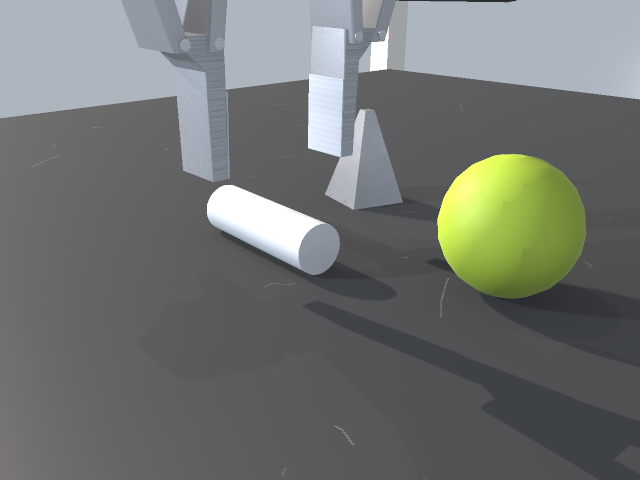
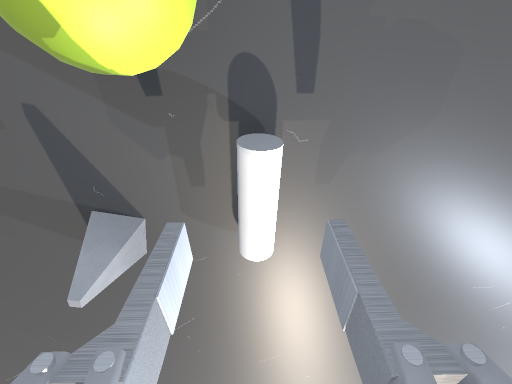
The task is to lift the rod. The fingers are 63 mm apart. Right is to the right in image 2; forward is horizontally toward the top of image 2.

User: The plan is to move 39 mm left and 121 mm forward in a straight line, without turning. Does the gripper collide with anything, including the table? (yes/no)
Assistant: yes
